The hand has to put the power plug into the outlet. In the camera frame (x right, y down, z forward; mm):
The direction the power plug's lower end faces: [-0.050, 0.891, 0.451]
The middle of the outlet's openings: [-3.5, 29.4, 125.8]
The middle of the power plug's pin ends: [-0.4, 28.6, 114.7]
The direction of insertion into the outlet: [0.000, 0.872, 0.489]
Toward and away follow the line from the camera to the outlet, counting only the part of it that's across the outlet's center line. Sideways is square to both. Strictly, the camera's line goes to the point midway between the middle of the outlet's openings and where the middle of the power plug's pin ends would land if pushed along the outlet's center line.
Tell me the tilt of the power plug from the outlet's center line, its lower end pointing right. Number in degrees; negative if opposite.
-3
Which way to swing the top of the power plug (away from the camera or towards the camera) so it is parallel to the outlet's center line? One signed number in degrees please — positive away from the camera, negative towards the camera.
-2
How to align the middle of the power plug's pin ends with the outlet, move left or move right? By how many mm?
2.9 mm left
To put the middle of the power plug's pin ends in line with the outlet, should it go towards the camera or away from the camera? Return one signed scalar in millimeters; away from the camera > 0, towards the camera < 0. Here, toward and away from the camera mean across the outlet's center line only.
9.4
